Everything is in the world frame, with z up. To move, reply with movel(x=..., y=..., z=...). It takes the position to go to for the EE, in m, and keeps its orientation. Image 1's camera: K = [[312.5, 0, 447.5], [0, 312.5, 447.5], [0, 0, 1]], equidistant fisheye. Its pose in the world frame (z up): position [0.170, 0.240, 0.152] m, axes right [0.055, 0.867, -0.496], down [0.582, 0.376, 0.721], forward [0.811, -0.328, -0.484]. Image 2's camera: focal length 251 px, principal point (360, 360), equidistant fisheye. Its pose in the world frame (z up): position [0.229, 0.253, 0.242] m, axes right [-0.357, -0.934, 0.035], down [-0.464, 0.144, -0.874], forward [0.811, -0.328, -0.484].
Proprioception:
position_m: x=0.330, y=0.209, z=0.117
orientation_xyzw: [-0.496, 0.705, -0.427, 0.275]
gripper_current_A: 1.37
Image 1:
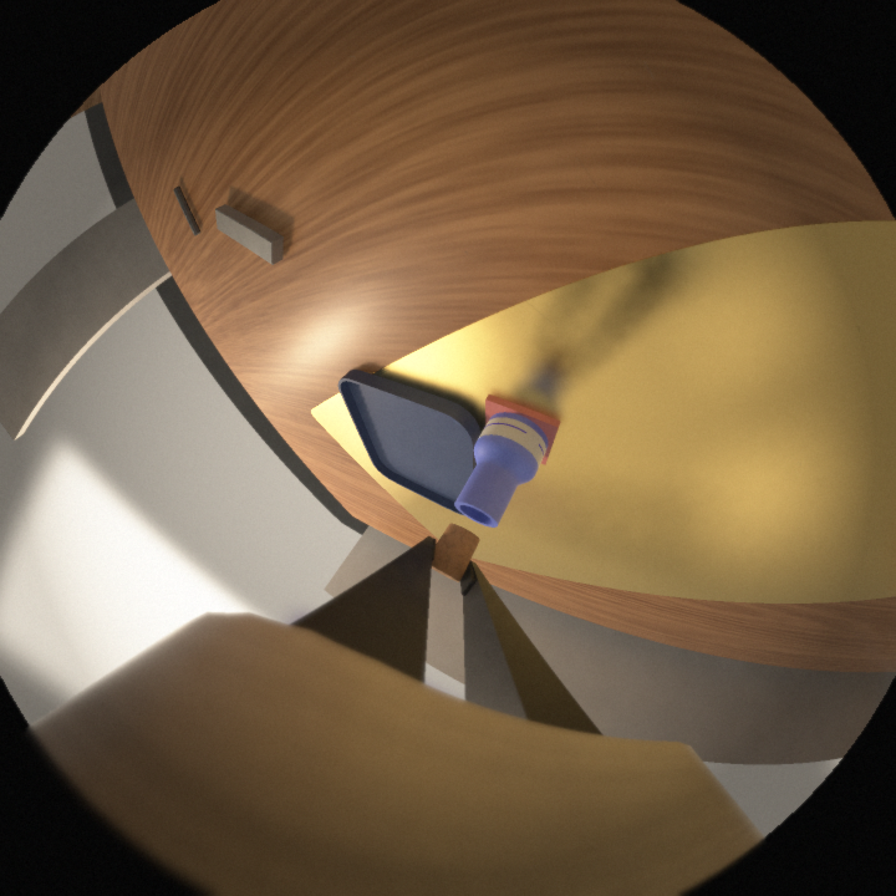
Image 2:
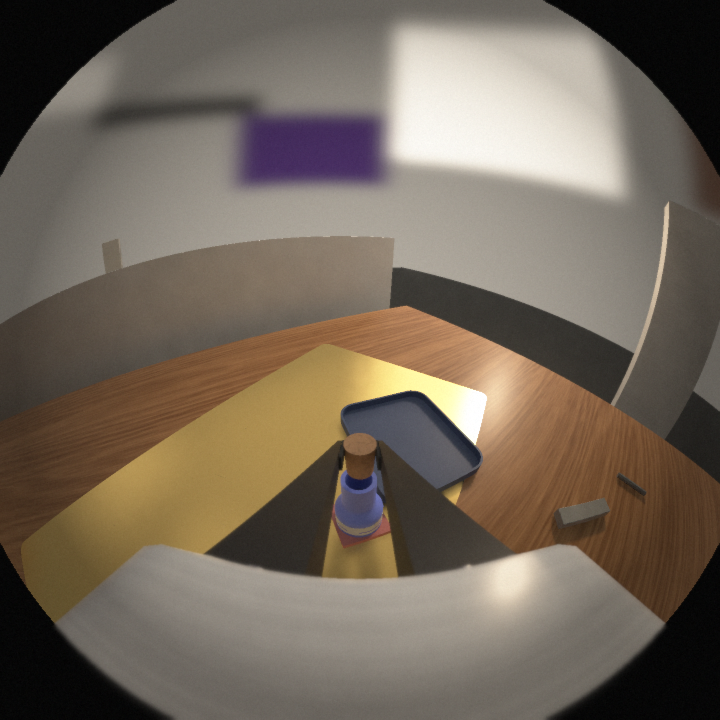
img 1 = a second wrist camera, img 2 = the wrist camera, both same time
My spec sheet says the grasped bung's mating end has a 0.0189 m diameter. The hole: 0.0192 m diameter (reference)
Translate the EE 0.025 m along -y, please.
movel(x=0.330, y=0.184, z=0.117)
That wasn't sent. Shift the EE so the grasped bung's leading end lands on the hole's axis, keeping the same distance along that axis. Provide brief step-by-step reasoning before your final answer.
Now at x=0.330, y=0.209, z=0.117
Move by x=0.000, y=0.001, z=0.000
x: 0.330 + 0.000 = 0.330
y: 0.209 + 0.001 = 0.210
z: 0.117 + 0.000 = 0.117
=> movel(x=0.330, y=0.210, z=0.117)
